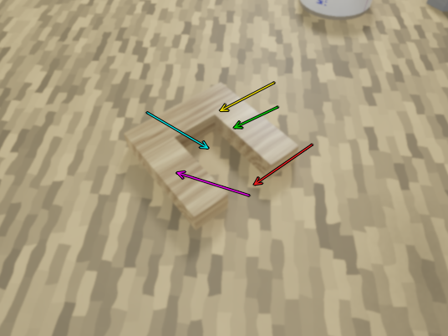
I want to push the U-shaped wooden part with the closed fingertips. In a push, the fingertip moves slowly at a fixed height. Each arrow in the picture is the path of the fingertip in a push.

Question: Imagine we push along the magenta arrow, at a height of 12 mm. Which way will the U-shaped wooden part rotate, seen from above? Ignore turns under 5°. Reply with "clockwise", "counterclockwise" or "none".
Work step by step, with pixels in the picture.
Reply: The push goes from (249, 195) to (177, 172).
In the picture, it goes mostly left.
The center of mass is at (205, 142).
The push's line passes below the center of mass.
Pushing left, below the center of mass, turns it clockwise.
Answer: clockwise
